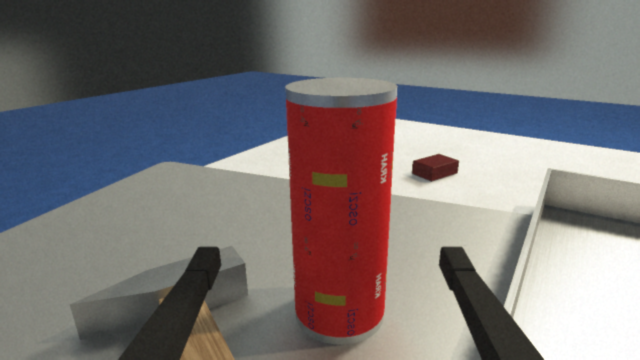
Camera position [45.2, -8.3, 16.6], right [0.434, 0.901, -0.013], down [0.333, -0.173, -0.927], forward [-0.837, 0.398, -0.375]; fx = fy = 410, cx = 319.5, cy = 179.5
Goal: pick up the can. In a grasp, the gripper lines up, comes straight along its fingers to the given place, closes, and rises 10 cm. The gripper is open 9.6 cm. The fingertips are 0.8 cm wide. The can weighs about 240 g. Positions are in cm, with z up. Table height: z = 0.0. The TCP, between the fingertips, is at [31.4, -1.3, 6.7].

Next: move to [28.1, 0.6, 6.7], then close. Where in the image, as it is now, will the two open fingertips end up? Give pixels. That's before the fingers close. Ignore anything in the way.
[243, 216] and [425, 216]

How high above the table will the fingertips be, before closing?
6.7 cm

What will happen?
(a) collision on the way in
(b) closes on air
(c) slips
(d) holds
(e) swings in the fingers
d

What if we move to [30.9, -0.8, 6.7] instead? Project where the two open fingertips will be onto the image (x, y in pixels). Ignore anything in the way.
[229, 247] and [440, 247]

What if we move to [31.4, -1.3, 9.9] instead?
[213, 189] and [447, 187]

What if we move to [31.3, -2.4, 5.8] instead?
[198, 278] and [415, 278]

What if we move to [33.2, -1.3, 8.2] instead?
[227, 244] and [474, 244]

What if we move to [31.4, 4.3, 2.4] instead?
[333, 298] and [514, 299]

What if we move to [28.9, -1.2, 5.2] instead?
[215, 256] and [404, 256]

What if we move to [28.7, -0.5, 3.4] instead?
[231, 280] and [411, 280]
